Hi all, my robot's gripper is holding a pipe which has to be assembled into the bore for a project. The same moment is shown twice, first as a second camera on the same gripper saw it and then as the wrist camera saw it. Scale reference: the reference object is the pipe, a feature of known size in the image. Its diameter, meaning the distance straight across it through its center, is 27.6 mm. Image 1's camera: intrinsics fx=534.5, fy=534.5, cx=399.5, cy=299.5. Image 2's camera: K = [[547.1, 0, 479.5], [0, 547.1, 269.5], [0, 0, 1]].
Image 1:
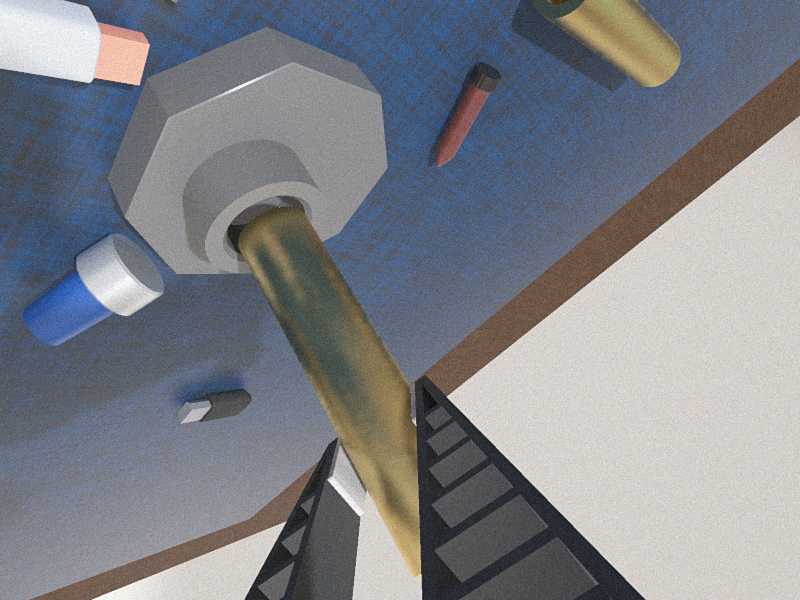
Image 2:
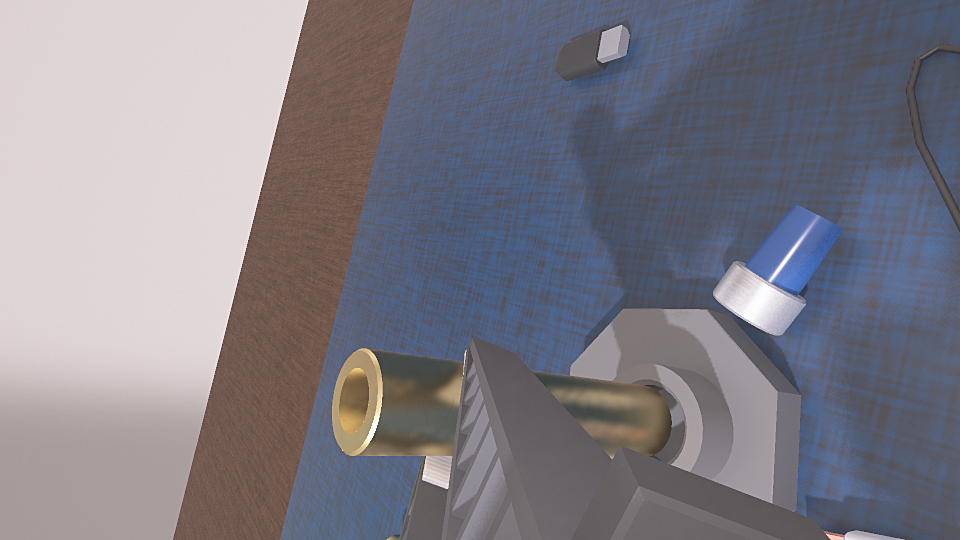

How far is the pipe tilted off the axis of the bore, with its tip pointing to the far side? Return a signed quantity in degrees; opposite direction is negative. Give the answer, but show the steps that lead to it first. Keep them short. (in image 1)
If it were straight, the pipe would be seen about 55° from end-on
It's seen about 55° from end-on
Its back end leans 55 - 55 = 0°
So: 0
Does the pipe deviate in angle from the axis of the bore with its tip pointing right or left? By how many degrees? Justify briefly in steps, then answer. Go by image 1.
Tip at (273, 233)
50 mm back along its center line: (335, 340)
If it were straight, that would be at (336, 340)
The difference has a component of 1.3 px left
At about 2.99 px/mm, that's 1.3 / 2.99 = 0.4 mm
Its back end leans asin(0.4 / 50) = 0° that way
So: 0°
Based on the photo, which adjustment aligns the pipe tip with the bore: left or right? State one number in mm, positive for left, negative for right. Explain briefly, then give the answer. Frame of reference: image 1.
Tip at (273, 233), bore at (269, 230)
Gap along the axis ≈ 0.3 mm
Pushed straight in, it lands at (273, 232)
Its miss has a component of 2.6 px right
Scale that way ≈ 2.73 px/mm
Offset = 2.6 / 2.73 = 1.0 mm
So: +1.0
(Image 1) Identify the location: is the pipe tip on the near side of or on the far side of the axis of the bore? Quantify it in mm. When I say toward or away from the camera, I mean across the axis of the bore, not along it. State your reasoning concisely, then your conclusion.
Image 1: tip at (273, 233), bore at (269, 230)
Image 2: tip at (640, 420), bore at (646, 424)
Let g be the gap along the axis, d the offset away from image 1's camera, and s the offset to the right in image 1
s ≈ 0.9 mm
In image 1 it looks 1.7 mm out along the axis: 0.81 g + 0.58 d = 1.7
In image 2 it looks -1.4 mm across the axis (down is positive): -0.76 d + 0.65 s = -1.4
Solving: g = 0.2 mm, d = 2.6 mm
So: Far side, 2.6 mm
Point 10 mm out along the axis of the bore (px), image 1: (280, 250)
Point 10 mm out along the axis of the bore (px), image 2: (630, 423)
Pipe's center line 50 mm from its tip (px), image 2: (553, 414)
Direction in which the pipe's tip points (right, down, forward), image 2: [0.78, 0.21, 0.59]
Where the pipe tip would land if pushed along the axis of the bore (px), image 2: (641, 420)
